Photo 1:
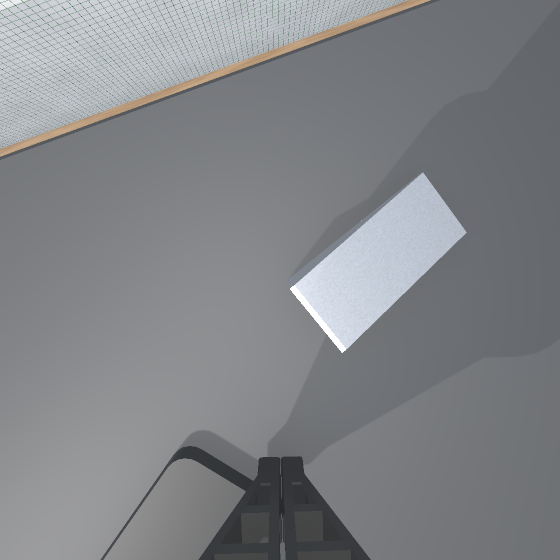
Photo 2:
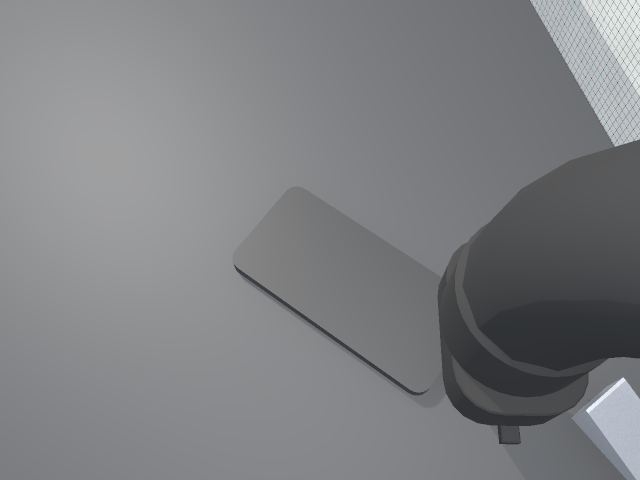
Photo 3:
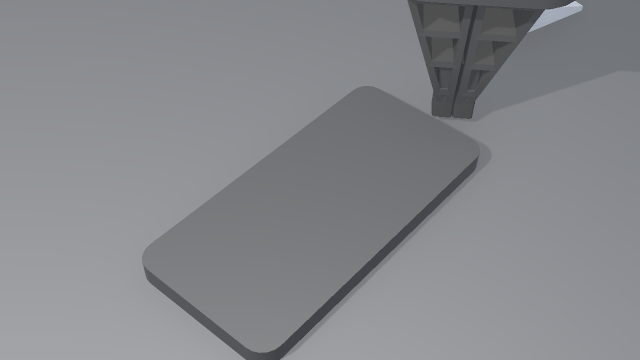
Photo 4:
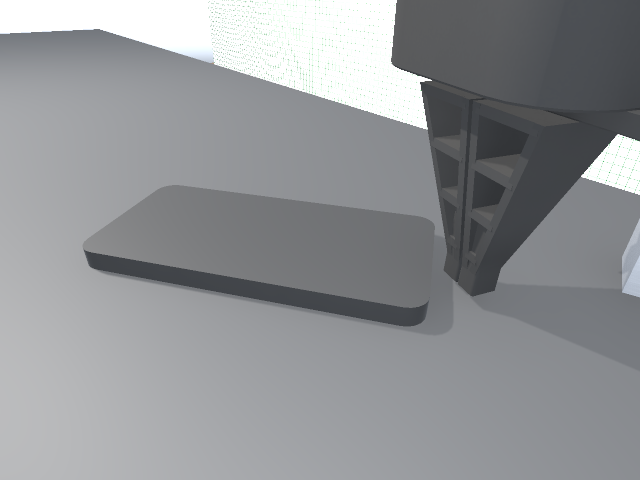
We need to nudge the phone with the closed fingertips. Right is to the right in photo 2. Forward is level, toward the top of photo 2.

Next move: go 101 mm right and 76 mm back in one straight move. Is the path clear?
No
